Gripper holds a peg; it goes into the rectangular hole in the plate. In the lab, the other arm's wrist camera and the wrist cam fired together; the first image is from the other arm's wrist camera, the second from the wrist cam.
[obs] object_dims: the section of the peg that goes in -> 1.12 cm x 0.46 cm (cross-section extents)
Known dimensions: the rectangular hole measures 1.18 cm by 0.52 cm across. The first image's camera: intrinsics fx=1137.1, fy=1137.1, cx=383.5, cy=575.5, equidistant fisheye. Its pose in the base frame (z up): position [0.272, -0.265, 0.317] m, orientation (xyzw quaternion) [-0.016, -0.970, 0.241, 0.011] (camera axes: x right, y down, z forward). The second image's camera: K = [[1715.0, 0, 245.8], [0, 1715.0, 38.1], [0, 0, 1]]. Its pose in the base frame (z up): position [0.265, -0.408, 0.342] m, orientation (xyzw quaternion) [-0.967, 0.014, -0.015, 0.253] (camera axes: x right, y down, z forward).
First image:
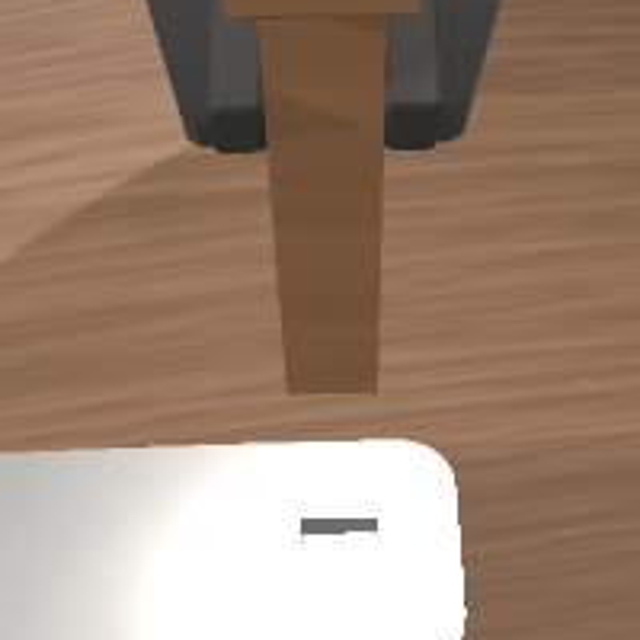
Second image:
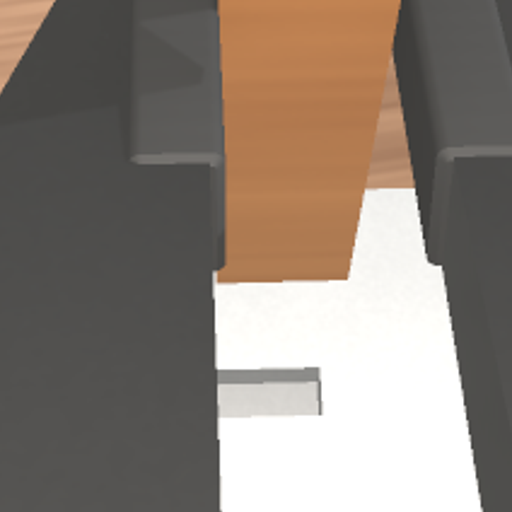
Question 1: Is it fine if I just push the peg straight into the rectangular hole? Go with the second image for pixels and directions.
Yes. It's lined up and straight, so slide it straight in.
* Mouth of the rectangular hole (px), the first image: [339, 532]
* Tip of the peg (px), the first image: [332, 379]
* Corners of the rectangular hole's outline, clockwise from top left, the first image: [300, 518], [377, 516], [378, 546], [300, 548]
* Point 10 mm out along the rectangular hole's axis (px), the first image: [337, 497]
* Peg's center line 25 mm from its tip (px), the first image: [328, 237]
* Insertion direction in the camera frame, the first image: [-0.01, 0.47, 0.88]
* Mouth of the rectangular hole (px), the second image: [265, 392]
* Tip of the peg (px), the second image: [280, 256]
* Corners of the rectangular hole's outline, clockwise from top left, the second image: [208, 370], [319, 367], [322, 415], [209, 418]
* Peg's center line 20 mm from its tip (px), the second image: [290, 155]
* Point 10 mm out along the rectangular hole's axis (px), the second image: [268, 361]
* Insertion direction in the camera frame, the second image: [-0.02, 0.49, 0.87]
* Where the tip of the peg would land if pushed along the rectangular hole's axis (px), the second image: [266, 393]
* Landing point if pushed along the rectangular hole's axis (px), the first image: [338, 531]
